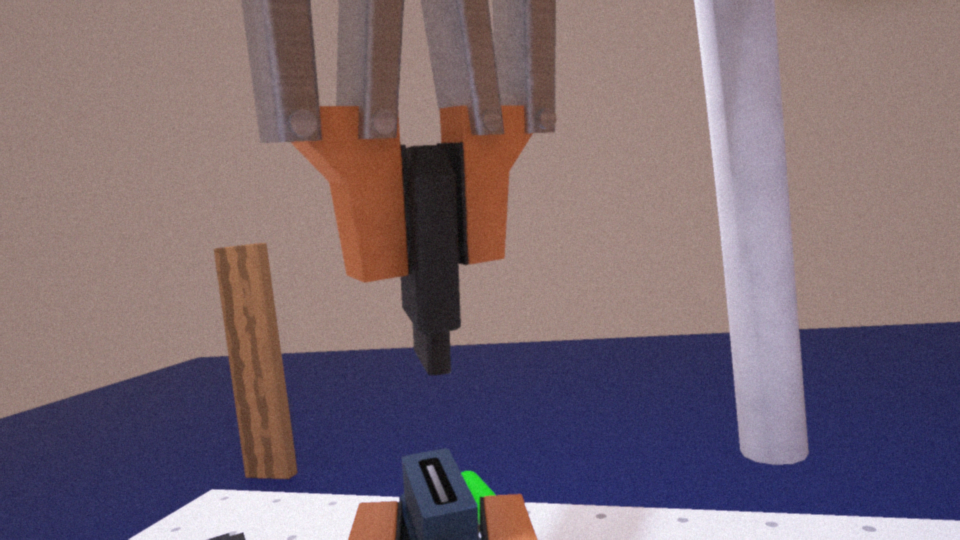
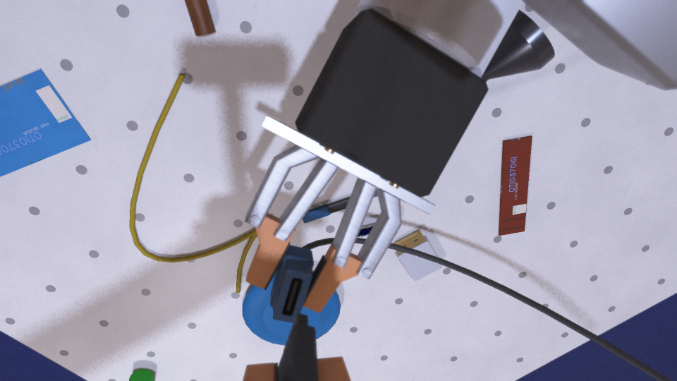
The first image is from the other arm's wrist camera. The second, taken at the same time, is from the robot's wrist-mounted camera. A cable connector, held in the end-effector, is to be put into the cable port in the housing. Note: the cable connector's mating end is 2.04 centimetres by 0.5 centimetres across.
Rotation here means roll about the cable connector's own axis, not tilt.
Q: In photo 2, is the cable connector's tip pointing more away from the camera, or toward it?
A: away
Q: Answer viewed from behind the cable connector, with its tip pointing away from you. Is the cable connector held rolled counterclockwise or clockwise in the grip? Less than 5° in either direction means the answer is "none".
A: clockwise
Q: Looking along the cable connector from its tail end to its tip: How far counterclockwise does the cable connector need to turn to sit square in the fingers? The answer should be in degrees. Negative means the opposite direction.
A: 19
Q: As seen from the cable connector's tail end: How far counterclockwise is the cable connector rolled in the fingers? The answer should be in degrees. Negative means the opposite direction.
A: -19
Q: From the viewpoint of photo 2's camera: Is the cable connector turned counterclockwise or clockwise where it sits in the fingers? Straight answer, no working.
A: clockwise
